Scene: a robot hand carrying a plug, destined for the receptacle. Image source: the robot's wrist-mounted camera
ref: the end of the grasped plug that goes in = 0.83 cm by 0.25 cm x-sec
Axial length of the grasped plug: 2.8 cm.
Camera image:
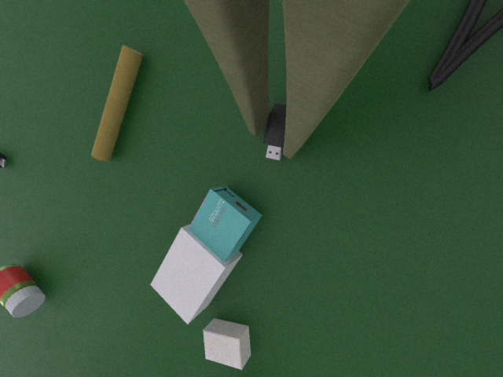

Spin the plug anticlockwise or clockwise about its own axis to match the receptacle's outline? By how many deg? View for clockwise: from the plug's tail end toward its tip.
Hard to tell from this view: somewhere between 22° clockwise and 8° anticlockwise. A closer look or another angle would help.
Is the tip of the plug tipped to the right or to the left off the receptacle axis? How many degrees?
Right, 20°
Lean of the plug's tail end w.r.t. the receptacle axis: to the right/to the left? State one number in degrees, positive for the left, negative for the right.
20
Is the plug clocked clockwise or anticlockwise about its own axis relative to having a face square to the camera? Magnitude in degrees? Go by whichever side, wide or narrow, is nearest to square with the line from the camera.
Hard to tell from this view: somewhere between 30° clockwise and 0°. I'd look again from closer, or from another side.
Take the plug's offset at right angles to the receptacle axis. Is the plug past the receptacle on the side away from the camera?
Yes
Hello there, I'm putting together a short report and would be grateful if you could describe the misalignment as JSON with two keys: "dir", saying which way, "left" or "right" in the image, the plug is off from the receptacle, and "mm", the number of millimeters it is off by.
{"dir": "right", "mm": 1}
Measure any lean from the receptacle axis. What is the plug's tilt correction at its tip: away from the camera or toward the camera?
The tip needs 8° away from the camera.
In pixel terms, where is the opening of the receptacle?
(241, 206)
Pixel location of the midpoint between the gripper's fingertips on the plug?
(276, 137)
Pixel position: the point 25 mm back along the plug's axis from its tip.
(283, 110)
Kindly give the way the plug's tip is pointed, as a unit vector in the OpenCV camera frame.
[-0.19, 0.96, 0.18]
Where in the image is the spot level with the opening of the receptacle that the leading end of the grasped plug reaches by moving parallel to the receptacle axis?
(244, 204)
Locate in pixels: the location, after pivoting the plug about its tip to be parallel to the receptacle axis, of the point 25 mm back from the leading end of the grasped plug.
(299, 116)
